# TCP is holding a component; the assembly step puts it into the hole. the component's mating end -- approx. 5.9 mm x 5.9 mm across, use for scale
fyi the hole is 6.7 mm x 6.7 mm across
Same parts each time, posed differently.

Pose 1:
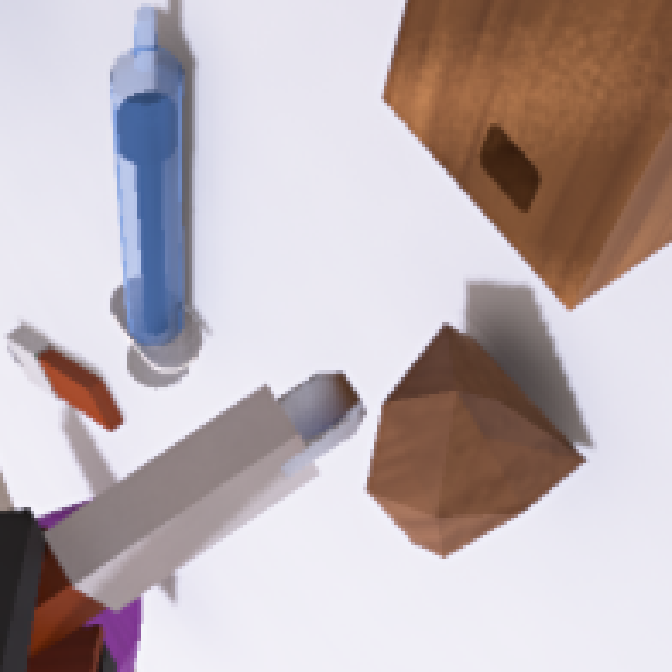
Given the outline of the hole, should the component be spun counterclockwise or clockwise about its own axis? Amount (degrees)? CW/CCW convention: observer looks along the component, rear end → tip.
clockwise, 1°
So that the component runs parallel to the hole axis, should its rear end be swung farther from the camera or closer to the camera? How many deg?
closer, 16°
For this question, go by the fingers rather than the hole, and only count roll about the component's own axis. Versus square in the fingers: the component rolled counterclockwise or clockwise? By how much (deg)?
clockwise, 30°
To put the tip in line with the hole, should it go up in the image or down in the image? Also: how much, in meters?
up, 0.0091 m
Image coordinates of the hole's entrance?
(509, 168)
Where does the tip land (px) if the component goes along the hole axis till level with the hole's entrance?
(458, 320)
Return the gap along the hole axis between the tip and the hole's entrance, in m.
0.0130 m

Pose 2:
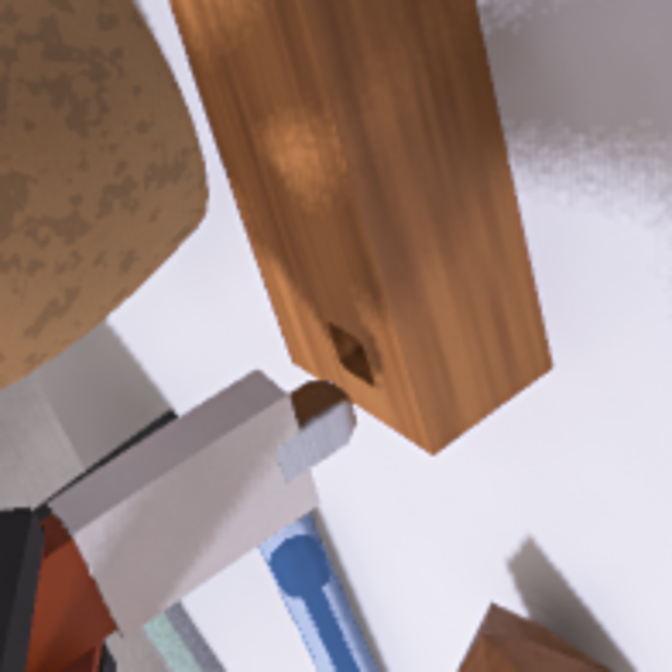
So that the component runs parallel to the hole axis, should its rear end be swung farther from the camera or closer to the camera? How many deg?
0°
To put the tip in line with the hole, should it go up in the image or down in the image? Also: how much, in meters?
up, 0.0037 m
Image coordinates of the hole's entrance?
(350, 354)
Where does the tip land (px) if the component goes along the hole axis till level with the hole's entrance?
(382, 375)
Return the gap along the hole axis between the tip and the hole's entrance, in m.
0.0050 m

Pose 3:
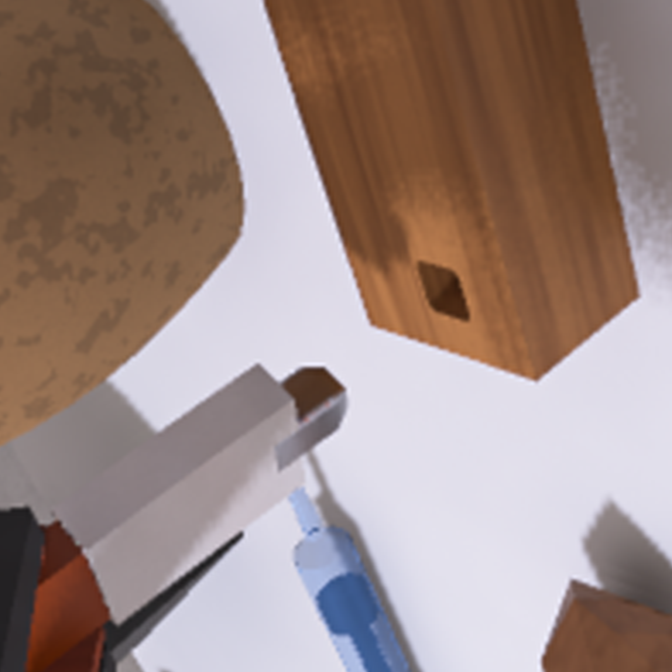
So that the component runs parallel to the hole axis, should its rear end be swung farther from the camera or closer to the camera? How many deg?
closer, 6°
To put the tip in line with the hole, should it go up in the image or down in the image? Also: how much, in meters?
up, 0.0011 m
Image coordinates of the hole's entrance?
(443, 291)
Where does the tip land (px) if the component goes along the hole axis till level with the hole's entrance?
(443, 303)
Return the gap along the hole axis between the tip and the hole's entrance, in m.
0.0158 m

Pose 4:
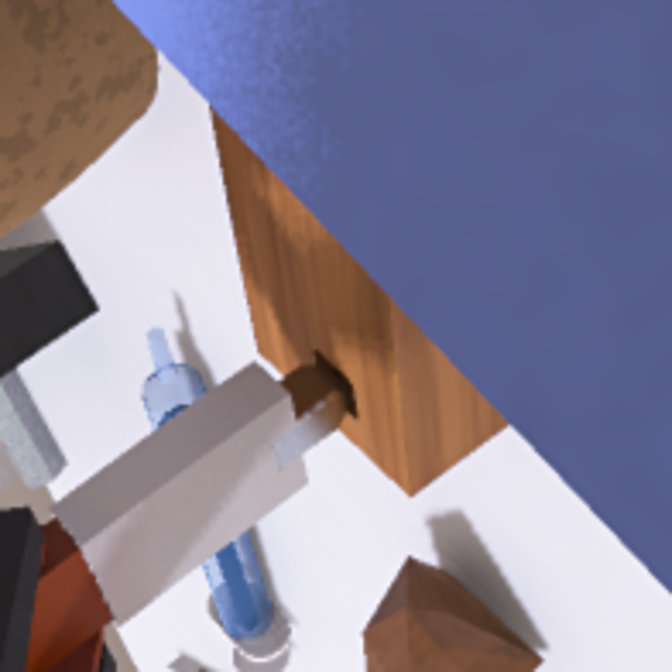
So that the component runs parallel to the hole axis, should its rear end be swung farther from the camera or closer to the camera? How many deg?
0°
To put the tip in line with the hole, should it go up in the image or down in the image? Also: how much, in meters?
up, 0.0001 m
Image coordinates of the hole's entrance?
(336, 384)
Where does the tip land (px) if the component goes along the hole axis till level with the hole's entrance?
(336, 385)
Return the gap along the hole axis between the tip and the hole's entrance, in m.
0.0002 m

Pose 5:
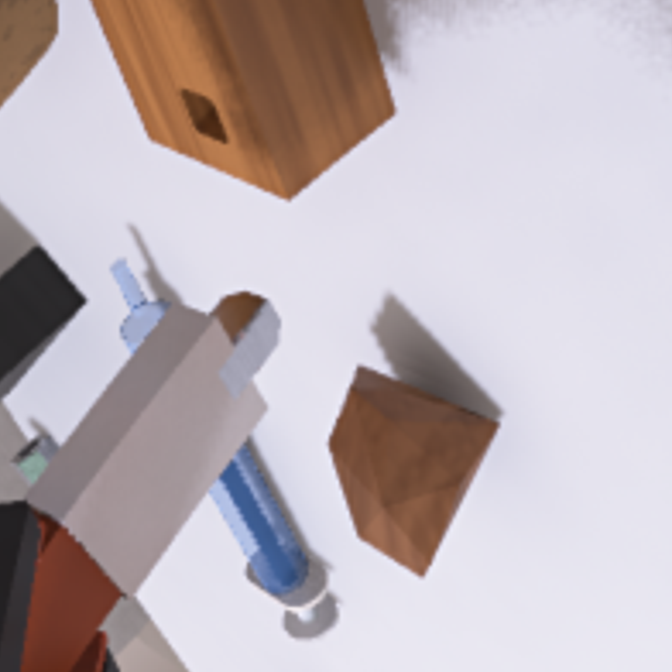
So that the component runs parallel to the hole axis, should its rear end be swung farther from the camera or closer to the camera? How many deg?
farther, 3°
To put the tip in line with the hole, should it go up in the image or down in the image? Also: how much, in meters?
up, 0.0197 m
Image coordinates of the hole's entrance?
(204, 115)
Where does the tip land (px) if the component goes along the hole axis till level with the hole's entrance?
(353, 226)
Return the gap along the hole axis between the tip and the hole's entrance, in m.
0.0134 m

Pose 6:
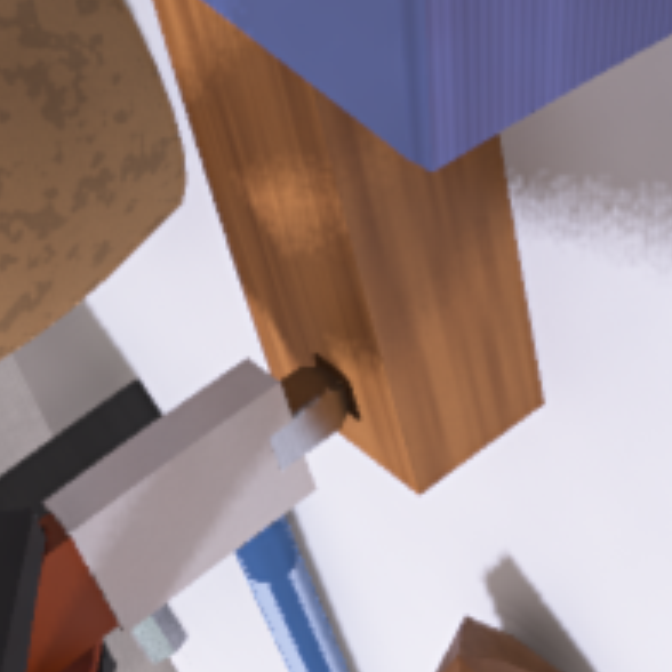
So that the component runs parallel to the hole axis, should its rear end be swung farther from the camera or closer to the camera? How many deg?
0°
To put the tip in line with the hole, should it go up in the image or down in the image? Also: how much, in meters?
0.0000 m
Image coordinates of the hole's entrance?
(336, 386)
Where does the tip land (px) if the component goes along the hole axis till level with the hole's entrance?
(336, 386)
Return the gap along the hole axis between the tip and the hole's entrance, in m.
0.0001 m

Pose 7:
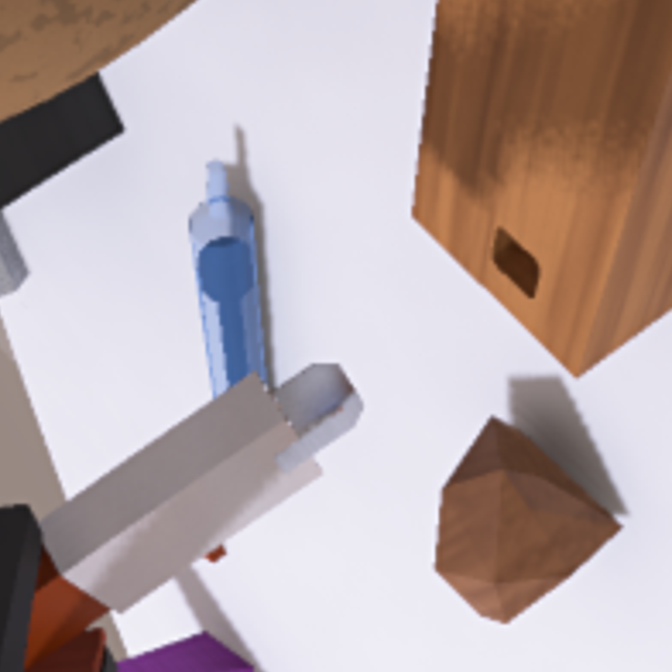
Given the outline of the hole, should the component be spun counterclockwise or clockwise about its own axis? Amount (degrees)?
clockwise, 1°
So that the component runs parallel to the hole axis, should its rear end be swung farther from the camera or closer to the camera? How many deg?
closer, 18°
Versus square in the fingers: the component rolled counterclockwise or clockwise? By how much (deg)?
clockwise, 22°
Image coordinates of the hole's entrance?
(515, 263)
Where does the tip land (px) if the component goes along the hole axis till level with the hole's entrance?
(526, 262)
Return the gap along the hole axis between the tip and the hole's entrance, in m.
0.0223 m
